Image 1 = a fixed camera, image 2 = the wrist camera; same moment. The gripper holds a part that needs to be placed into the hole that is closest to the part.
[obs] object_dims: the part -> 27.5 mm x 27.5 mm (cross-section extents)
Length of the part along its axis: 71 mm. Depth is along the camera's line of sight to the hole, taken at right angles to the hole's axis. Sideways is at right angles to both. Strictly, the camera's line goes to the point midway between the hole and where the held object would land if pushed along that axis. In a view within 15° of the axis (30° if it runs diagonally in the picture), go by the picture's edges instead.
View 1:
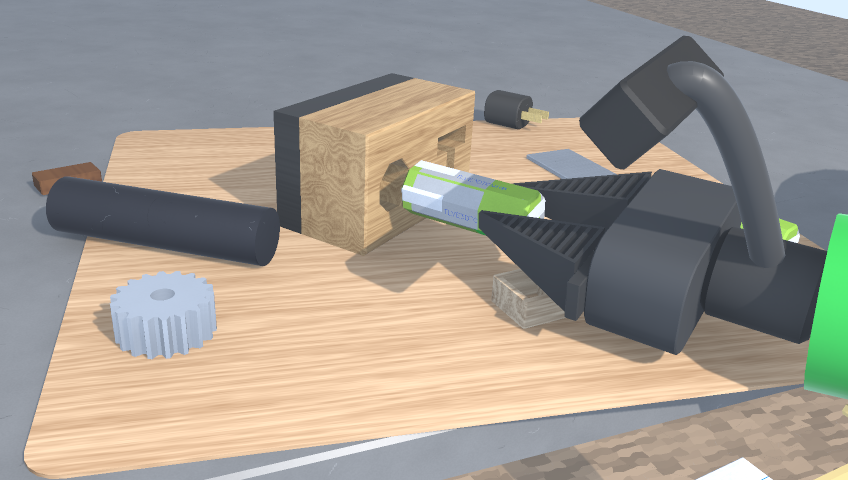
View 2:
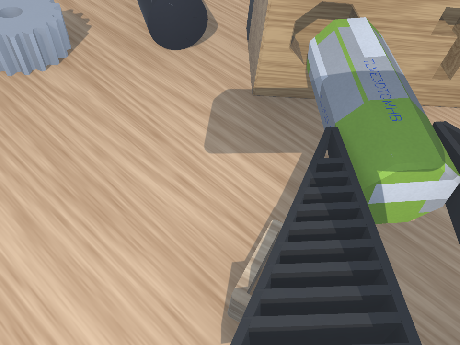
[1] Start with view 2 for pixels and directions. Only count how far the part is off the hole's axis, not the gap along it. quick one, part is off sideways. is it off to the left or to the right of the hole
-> to the right
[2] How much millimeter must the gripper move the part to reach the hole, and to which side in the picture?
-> 4.1 mm to the left
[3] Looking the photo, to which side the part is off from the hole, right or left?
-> Right
